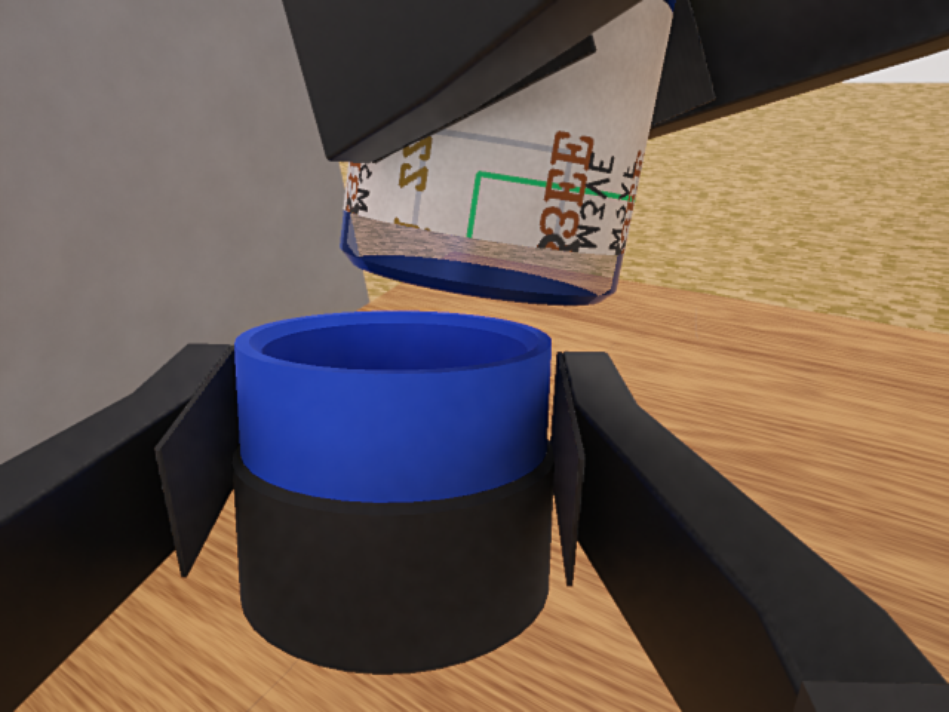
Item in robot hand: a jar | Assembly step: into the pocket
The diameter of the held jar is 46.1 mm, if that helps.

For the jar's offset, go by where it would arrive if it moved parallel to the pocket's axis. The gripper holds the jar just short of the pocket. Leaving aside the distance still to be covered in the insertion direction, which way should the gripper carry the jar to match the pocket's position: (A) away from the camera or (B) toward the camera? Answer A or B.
A
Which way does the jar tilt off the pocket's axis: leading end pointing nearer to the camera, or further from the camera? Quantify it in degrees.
Further, 1°
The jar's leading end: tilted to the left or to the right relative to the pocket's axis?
Left
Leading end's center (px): [476, 277]
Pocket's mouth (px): [396, 335]
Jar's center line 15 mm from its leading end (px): [491, 186]
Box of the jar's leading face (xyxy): [350, 254, 601, 306]
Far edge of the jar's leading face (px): [471, 262]
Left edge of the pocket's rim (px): [264, 334]
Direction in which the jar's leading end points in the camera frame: [-0.15, 0.96, 0.23]
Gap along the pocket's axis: 12.2 mm
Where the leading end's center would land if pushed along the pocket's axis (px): [475, 348]
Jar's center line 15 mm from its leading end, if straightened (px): [478, 185]
